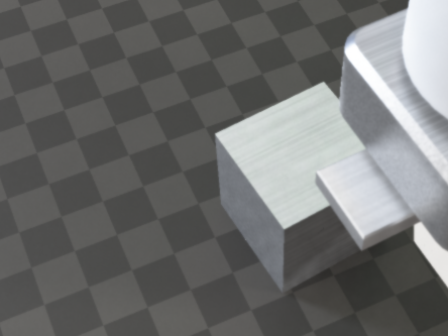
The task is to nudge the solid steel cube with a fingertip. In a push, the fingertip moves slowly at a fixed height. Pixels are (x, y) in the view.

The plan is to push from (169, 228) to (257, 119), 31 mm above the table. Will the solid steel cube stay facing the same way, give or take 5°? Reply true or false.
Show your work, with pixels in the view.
In the view, it goes mostly up.
The center of mass is at (303, 187). Projected to the push's height, it's at (304, 170).
The push's line passes left of the center of mass.
Pushing up, left of the center of mass, turns it clockwise.
Answer: false
